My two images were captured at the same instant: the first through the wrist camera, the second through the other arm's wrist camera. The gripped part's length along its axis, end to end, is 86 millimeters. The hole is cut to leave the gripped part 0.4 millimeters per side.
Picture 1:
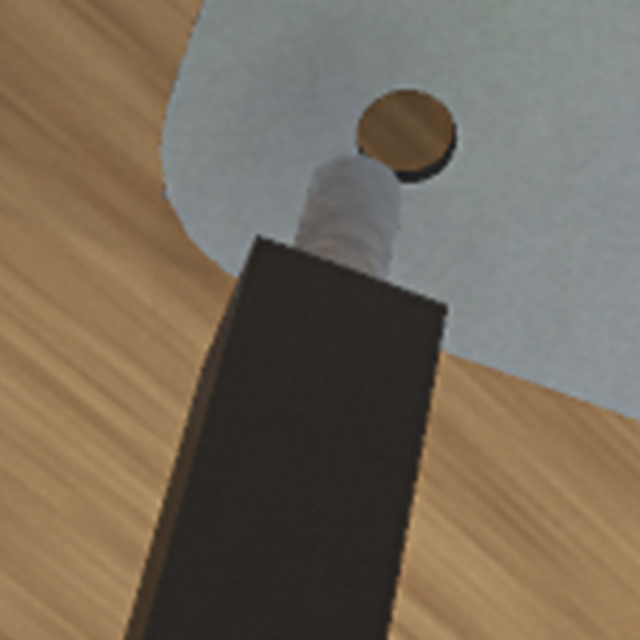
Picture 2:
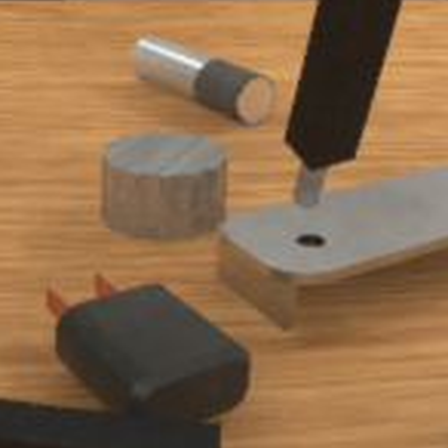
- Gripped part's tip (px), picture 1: x=356, y=191
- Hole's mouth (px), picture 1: x=406, y=137
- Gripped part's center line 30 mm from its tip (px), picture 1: x=281, y=507
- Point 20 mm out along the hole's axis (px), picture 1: x=425, y=234
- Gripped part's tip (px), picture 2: x=305, y=199
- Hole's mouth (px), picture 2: x=311, y=241
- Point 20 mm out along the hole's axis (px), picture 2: x=317, y=161
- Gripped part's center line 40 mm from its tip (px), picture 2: x=345, y=55
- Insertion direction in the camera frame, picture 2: [-0.01, 0.94, 0.33]
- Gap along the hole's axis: 11.9 mm
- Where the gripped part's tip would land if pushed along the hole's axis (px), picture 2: x=301, y=246
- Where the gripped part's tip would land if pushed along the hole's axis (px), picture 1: x=350, y=136

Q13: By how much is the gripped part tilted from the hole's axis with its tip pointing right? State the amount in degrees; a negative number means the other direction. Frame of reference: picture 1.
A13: +12

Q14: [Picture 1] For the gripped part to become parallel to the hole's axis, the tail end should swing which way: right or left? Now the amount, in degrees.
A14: Right, 12°

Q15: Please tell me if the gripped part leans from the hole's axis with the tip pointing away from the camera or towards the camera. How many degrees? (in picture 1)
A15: Towards, 16°

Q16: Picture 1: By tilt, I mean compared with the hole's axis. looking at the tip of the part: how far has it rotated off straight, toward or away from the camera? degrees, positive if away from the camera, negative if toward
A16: -16°

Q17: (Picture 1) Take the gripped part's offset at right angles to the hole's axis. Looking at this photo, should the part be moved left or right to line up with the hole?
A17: It should be moved right.

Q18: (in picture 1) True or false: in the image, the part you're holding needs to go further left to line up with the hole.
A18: False

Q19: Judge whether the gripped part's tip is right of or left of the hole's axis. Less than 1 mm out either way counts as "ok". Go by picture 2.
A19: Left
